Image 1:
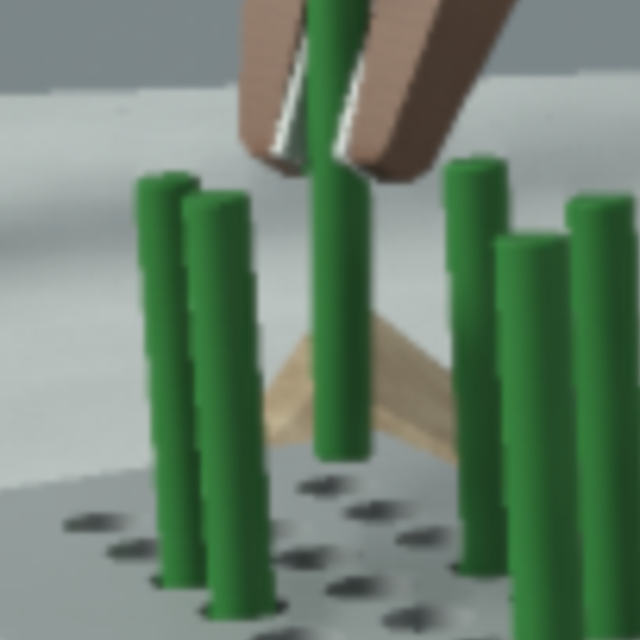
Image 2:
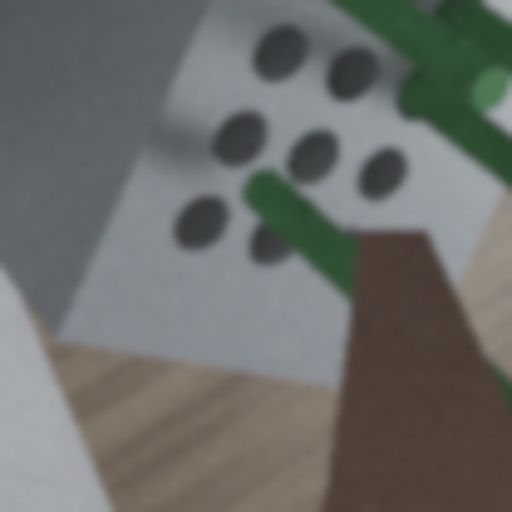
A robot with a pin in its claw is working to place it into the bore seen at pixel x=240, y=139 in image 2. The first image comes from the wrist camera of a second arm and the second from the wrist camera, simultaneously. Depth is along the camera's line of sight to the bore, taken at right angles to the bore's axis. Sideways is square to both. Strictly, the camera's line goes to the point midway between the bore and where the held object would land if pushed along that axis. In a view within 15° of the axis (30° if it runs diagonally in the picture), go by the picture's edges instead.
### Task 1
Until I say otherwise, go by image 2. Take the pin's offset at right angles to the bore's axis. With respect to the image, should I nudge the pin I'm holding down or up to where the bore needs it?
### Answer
up
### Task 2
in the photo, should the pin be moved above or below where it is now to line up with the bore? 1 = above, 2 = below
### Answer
1
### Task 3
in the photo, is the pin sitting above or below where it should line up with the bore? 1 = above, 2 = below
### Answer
2
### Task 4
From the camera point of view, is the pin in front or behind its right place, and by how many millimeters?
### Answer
Behind, 3 mm
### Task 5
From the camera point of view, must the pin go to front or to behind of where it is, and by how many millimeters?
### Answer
To front, 3 mm
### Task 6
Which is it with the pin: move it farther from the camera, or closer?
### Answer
Move it closer to the camera, 3 mm.
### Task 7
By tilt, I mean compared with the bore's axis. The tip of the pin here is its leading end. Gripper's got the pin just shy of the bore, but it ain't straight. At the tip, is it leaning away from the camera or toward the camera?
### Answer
Away
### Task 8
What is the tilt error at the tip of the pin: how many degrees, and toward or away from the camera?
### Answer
3° away from the camera
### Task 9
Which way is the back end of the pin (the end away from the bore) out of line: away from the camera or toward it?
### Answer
Toward it
